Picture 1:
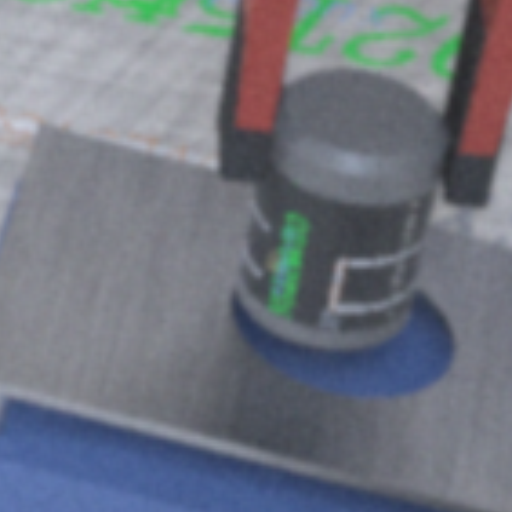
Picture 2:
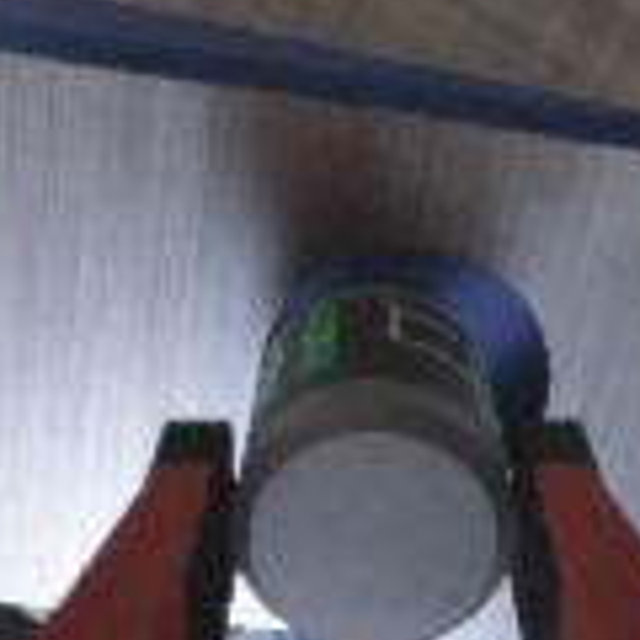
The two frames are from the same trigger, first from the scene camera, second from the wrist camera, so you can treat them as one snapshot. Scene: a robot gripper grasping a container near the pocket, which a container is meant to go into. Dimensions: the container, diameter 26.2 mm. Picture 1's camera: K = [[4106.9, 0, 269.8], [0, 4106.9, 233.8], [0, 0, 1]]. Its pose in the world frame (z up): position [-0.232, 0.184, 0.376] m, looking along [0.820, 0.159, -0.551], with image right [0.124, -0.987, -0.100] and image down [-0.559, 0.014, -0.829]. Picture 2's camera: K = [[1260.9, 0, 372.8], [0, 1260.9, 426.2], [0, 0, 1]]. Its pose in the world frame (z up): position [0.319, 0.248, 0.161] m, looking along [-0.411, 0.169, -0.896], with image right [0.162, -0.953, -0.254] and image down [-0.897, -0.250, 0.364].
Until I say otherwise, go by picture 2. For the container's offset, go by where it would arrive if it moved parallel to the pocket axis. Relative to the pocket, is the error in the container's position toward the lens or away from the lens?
Toward the lens

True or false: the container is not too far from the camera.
True

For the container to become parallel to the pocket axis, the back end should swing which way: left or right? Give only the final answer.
right

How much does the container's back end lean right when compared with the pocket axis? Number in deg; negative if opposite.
-4

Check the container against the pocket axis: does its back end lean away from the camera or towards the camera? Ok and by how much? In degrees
1 deg towards

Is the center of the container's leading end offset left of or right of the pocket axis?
left

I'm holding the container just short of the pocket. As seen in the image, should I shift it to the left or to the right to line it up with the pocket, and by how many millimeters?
To the right, 4 mm

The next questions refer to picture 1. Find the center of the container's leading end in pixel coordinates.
(321, 304)

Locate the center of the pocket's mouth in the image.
(343, 323)

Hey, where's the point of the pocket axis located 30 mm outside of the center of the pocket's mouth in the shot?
(392, 162)

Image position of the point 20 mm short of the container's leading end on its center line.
(343, 196)

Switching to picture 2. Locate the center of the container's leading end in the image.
(373, 388)

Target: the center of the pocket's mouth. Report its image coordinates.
(405, 388)

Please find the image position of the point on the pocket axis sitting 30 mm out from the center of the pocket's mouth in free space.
(433, 513)

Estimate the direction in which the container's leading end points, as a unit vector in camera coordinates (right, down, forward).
[0.00, -0.42, 0.91]

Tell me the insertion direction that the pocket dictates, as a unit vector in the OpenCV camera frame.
[-0.07, -0.43, 0.90]

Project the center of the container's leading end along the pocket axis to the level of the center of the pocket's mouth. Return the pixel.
(372, 381)

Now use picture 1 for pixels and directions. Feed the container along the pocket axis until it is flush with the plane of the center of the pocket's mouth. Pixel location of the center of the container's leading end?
(317, 315)
